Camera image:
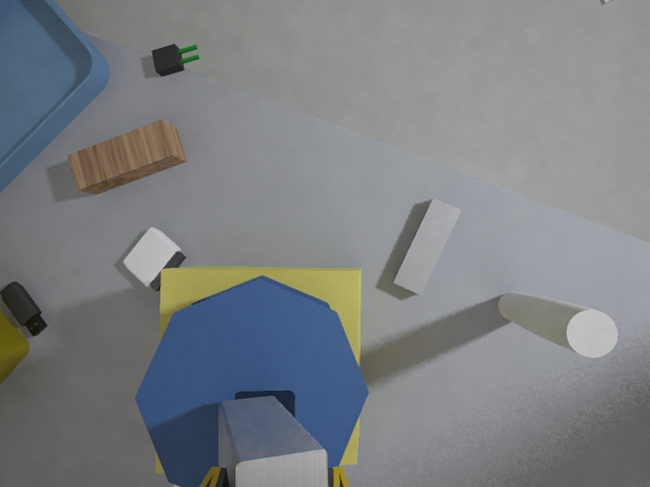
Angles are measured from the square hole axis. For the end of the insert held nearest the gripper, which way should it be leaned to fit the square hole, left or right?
left
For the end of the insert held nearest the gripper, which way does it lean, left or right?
right
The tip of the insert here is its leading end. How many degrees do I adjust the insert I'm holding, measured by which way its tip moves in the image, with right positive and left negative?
10.9°
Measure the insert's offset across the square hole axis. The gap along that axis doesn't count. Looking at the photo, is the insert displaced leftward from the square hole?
Yes
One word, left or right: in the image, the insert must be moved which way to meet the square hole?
right
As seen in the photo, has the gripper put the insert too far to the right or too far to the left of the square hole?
It has put it too far to the left.
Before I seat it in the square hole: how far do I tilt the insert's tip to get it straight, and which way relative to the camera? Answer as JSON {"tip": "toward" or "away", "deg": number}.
{"tip": "toward", "deg": 9.9}
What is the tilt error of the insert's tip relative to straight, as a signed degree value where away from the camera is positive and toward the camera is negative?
+9.9°
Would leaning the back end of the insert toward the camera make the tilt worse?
Yes
